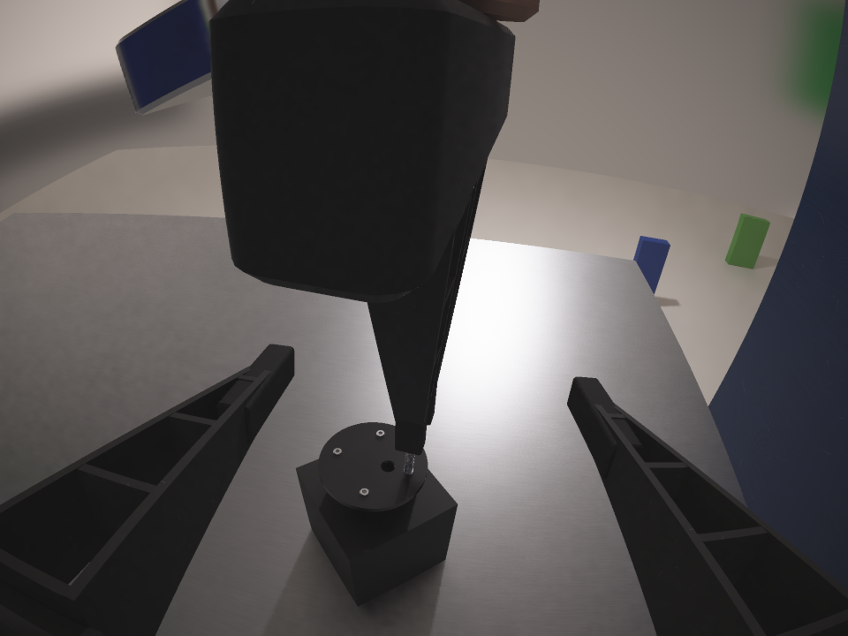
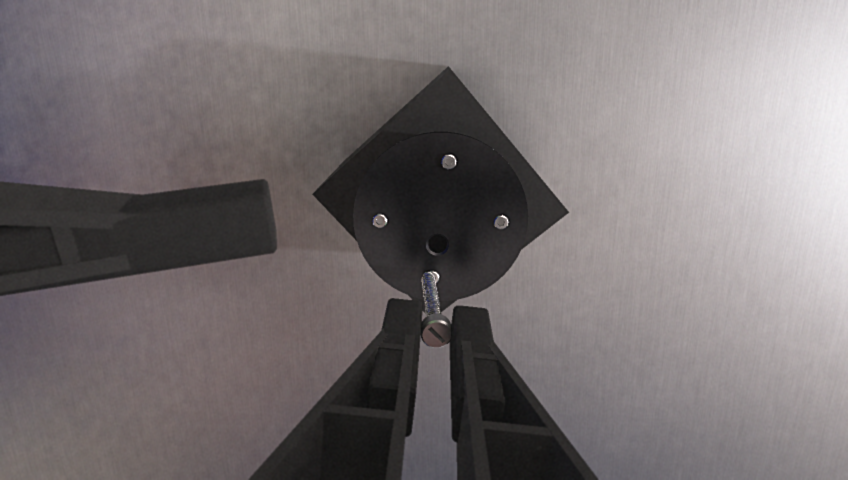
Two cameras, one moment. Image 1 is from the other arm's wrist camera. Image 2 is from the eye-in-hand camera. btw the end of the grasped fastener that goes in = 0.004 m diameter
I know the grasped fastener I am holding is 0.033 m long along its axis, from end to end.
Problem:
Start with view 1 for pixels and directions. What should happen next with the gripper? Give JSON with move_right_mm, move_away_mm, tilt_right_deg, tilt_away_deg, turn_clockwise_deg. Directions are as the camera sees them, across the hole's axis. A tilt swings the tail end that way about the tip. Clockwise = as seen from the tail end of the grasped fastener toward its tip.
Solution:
{"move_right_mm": -9.0, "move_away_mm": 4.1, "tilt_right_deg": -3, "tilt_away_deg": -5, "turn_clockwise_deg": 0}
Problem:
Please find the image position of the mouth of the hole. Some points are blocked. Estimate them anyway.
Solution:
x=388, y=466
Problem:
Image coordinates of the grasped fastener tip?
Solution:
x=407, y=471
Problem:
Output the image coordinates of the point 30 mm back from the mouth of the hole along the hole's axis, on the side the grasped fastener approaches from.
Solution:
x=388, y=422
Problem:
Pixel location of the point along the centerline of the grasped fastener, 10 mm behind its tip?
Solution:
x=410, y=456
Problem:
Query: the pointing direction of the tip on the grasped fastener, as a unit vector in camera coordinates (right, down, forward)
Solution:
[-0.11, 0.86, 0.49]
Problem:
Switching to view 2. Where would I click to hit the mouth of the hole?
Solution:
x=437, y=244
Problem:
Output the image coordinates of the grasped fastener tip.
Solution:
x=427, y=277
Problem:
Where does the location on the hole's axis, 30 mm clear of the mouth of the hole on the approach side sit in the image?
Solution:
x=436, y=284
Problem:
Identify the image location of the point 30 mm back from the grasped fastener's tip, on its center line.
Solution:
x=435, y=328
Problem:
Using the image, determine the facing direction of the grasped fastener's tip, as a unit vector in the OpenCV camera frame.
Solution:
[-0.06, -0.35, 0.94]
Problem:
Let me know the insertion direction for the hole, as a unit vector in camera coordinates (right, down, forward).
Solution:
[0.03, -0.31, 0.95]
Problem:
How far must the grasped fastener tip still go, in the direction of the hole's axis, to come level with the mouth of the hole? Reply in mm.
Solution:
2.2 mm
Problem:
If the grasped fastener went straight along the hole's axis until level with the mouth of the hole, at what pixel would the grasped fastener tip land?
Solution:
x=428, y=275
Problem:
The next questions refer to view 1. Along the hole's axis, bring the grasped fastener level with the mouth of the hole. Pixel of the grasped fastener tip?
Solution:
x=407, y=474
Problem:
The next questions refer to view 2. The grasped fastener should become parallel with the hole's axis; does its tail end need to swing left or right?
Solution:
left
